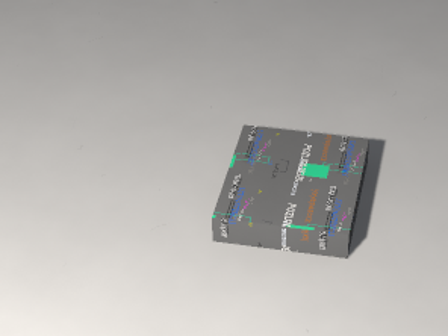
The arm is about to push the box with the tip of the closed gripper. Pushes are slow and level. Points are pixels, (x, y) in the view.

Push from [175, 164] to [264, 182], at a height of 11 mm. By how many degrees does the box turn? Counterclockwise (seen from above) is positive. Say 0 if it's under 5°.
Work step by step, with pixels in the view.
In the view, it goes mostly right.
The center of mass is at [293, 188].
The push's line passes through the center of mass.
Pushing right, through the center of mass, slides it with almost no turn.
Answer: 0
